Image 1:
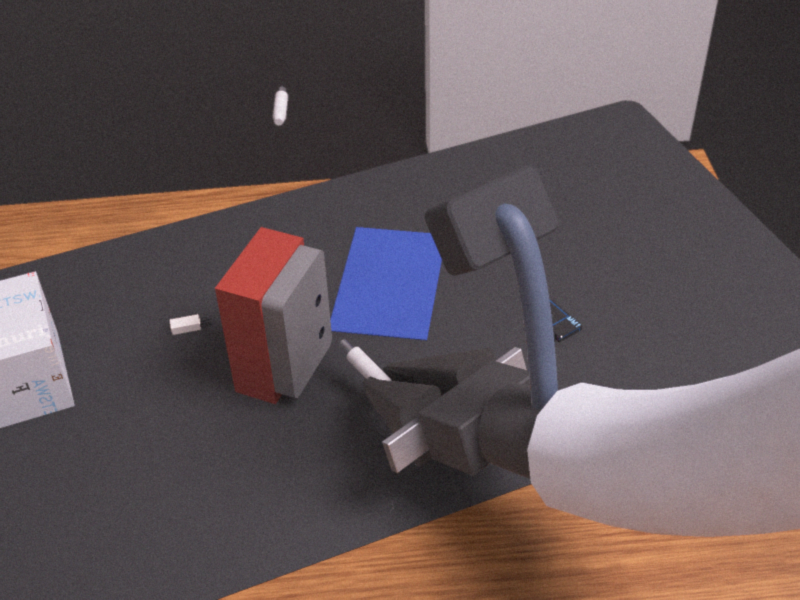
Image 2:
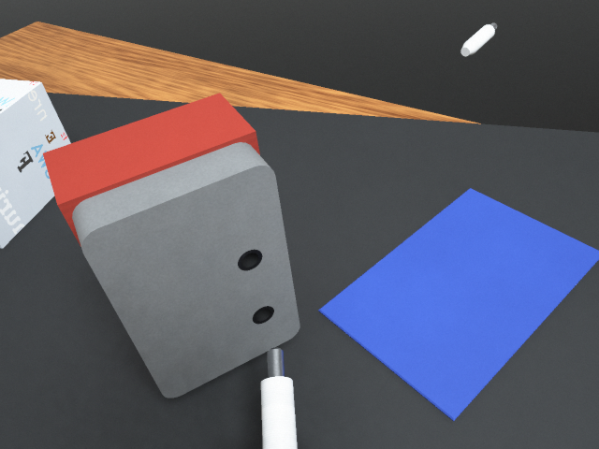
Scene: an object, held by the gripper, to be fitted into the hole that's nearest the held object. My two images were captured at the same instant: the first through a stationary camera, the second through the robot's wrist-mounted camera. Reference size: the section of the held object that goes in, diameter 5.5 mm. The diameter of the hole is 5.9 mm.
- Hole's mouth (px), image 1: [321, 332]
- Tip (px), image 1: [341, 341]
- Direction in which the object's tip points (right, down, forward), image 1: [-0.67, -0.64, 0.39]
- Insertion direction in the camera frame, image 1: [-0.93, -0.25, 0.28]
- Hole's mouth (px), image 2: [263, 315]
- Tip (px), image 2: [275, 349]
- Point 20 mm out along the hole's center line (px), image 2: [289, 356]
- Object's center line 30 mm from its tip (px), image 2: [279, 444]
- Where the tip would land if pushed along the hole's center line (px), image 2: [256, 318]
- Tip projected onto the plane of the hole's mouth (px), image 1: [319, 335]

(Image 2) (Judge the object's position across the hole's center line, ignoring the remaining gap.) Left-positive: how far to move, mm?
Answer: -3 mm

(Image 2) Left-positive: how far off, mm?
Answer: 3 mm

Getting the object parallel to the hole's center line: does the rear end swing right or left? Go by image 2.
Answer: Right

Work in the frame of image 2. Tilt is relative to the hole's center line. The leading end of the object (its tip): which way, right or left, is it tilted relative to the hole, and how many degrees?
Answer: Right, 27°

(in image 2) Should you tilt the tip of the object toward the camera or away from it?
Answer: away

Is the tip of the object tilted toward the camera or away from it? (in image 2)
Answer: toward
